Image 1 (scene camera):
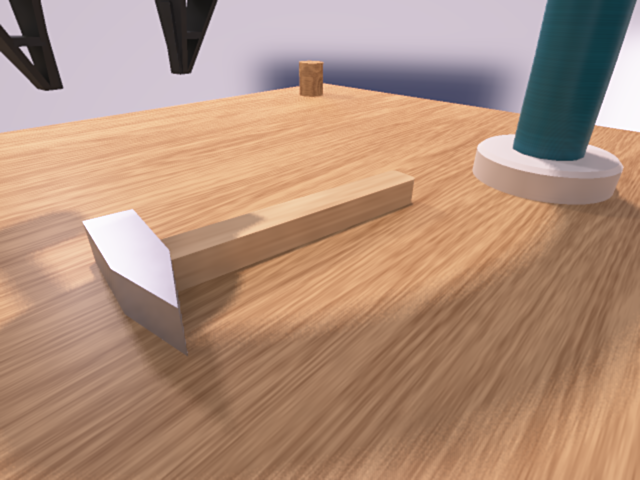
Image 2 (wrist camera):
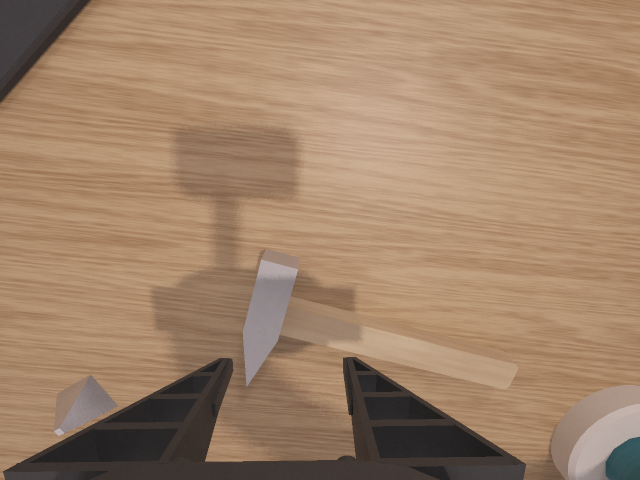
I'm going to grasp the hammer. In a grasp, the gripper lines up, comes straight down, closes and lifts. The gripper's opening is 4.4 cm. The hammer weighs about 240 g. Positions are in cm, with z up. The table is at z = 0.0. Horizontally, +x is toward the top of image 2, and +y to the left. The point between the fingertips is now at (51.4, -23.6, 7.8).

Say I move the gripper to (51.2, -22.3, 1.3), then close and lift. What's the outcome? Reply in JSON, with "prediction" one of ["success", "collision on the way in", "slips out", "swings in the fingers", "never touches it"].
{"prediction": "success"}

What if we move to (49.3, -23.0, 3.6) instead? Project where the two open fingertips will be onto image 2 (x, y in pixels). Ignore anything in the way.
(243, 352) and (325, 351)

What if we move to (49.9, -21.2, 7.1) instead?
(183, 386) and (286, 385)
